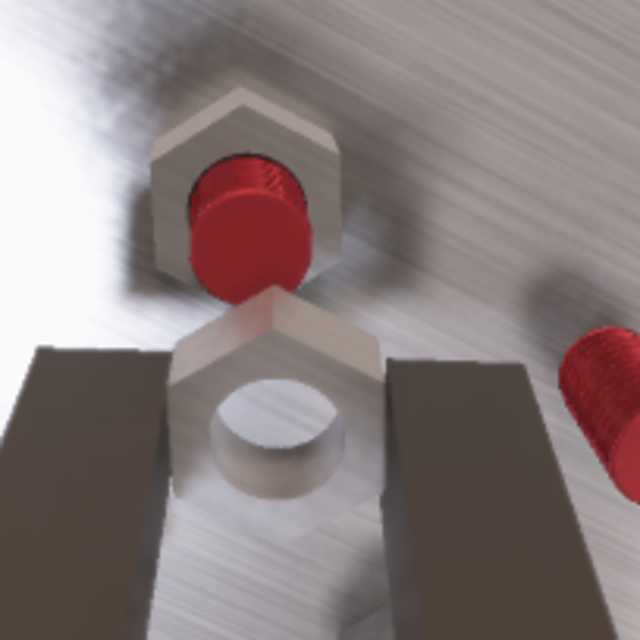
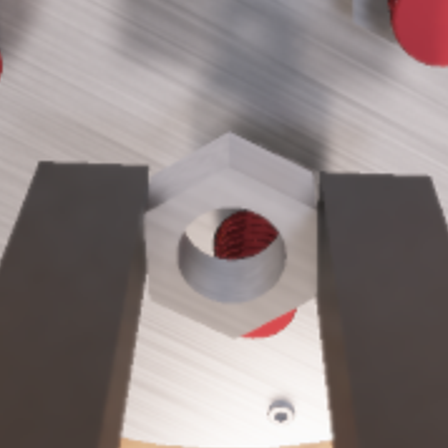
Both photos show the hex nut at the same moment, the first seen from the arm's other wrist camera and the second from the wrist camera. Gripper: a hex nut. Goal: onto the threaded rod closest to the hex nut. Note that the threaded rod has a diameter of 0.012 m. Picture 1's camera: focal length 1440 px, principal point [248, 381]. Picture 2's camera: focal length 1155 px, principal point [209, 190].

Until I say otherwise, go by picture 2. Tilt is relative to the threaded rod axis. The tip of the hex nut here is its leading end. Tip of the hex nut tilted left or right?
Left
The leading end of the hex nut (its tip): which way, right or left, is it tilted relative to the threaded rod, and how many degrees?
Left, 3°
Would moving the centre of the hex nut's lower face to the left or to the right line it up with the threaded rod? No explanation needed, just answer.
right
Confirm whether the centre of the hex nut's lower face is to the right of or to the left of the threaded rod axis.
left
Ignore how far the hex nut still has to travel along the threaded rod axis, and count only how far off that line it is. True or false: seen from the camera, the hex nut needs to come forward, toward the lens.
False
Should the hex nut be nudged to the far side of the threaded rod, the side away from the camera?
Yes
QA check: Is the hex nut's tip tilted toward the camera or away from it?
The tip is tilted 4° away from the camera.
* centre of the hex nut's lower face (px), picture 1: [277, 391]
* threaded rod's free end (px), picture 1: [251, 250]
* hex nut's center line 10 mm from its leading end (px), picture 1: [276, 440]
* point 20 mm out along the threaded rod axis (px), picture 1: [259, 320]
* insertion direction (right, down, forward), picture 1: [-0.03, -0.37, 0.93]
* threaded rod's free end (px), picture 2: [252, 304]
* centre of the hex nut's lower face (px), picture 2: [232, 215]
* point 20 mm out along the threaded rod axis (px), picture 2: [242, 408]
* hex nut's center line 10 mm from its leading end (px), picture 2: [231, 255]
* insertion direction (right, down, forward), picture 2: [0.09, -0.50, 0.86]
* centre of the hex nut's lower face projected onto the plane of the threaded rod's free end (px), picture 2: [233, 210]
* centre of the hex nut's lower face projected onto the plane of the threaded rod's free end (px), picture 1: [277, 386]
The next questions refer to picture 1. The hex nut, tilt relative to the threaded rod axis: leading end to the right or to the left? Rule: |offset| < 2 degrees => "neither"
right
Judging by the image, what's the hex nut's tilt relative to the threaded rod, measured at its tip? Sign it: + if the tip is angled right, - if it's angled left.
4°
